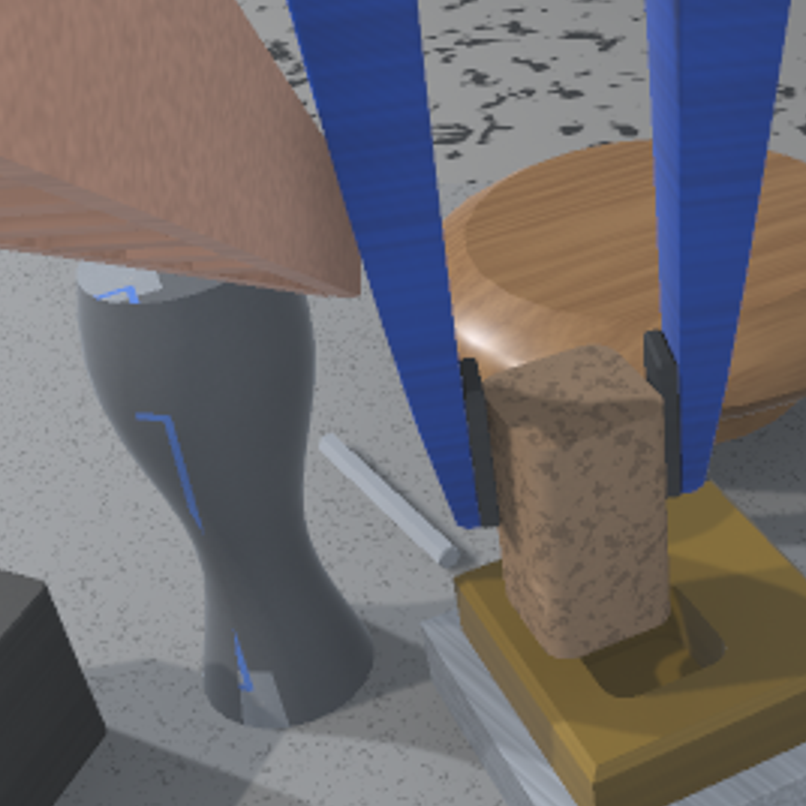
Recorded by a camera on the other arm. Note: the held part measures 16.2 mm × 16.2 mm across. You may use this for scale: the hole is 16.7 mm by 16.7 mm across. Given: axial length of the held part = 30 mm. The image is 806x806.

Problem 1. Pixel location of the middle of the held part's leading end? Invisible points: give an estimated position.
[587, 600]
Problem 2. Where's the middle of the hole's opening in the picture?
[643, 638]
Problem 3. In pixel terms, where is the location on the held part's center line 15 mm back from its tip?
[579, 502]
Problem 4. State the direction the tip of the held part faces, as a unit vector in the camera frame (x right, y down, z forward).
[0.03, 0.77, 0.64]
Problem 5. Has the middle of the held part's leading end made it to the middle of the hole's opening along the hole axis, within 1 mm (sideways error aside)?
no
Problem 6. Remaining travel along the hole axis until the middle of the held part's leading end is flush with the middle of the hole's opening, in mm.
7.7 mm
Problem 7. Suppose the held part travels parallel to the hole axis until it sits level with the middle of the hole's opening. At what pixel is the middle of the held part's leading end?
[591, 646]
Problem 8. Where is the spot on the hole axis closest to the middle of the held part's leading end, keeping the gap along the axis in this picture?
[640, 592]
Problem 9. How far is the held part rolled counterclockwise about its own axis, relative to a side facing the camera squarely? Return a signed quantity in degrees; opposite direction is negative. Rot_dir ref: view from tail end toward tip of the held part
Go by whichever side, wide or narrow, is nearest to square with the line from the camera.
+23
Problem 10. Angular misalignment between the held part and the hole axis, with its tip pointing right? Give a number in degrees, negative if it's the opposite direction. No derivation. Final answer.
-1
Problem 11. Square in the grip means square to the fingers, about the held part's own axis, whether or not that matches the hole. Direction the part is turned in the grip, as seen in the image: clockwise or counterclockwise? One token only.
counterclockwise
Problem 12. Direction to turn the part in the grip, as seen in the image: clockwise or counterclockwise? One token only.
clockwise
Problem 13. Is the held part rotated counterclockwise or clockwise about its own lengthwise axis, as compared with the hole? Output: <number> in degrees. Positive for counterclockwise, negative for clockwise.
0
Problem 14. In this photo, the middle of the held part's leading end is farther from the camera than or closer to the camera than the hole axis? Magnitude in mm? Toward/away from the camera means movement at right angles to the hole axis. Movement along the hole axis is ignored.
0.8 mm closer
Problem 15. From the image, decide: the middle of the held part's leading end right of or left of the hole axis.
left
